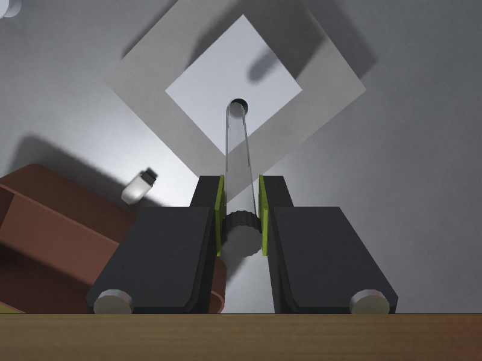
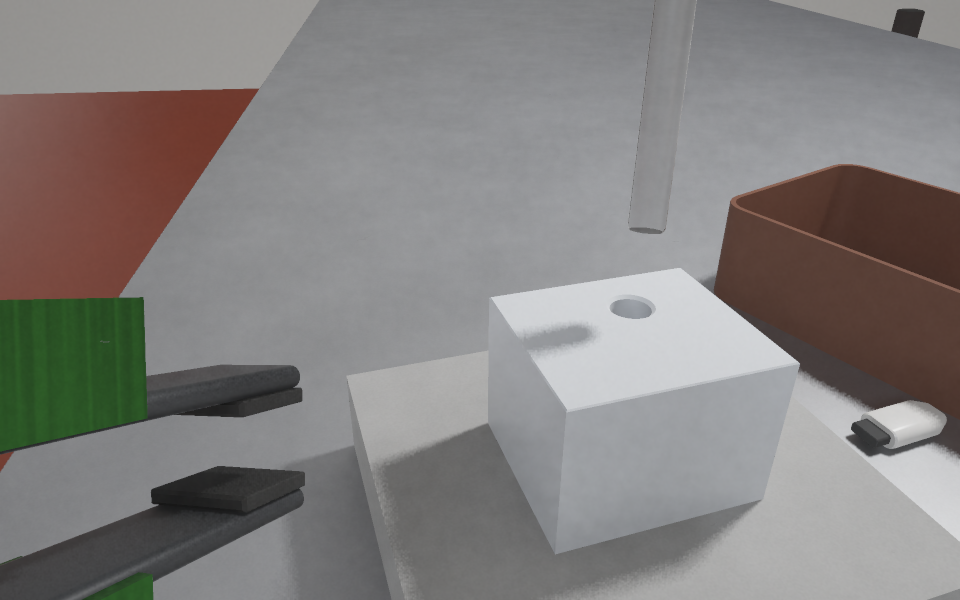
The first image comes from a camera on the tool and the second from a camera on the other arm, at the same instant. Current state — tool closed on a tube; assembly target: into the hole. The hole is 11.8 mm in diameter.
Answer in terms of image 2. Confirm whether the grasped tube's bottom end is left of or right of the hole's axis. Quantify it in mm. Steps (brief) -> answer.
Tip at (646, 230), hole at (631, 306)
Gap along the axis ≈ 24.4 mm
Pushed straight in, it lands at (635, 311)
Its miss has a component of 5.3 px right
Scale that way ≈ 3.66 px/mm
Offset = 5.3 / 3.66 = 1.4 mm
=> Right, 1.4 mm

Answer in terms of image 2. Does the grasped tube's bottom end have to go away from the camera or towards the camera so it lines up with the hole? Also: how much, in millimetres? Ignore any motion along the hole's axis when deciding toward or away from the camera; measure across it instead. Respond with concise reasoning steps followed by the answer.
Tip at (646, 230), hole at (631, 306)
Gap along the axis ≈ 24.4 mm
Pushed straight in, it lands at (635, 311)
Its miss has a component of 4.1 px towards the camera
Scale that way ≈ 1.76 px/mm
Offset = 4.1 / 1.76 = 2.3 mm
=> Away, 2.3 mm

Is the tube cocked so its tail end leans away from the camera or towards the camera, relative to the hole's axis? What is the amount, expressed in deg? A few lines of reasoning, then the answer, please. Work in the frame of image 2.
If it were straight, the tube would be seen about 67° from end-on
It's seen about 80° from end-on
Its tail end leans 80 - 67 = 13° away from the camera, so its tip points towards the camera
=> Away, 13°

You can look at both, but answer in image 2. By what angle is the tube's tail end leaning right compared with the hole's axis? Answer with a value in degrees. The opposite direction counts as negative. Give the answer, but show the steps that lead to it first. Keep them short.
Tip at (646, 230)
50 mm back along its center line: (672, 26)
If it were straight, that would be at (672, 27)
The difference has a component of 0.0 px right
At about 4.4 px/mm, that's 0.0 / 4.4 = 0.0 mm
Its tail end leans asin(0.0 / 50) = 0° that way
=> 0
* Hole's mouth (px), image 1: (238, 108)
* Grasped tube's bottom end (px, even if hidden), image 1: (235, 110)
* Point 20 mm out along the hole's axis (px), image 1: (238, 113)
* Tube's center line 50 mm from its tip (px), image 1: (237, 155)
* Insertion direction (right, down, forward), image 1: [0.00, -0.34, 0.94]
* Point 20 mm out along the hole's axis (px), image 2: (639, 241)
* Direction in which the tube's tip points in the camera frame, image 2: [-0.06, 0.96, 0.28]
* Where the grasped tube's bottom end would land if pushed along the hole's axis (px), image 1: (235, 104)
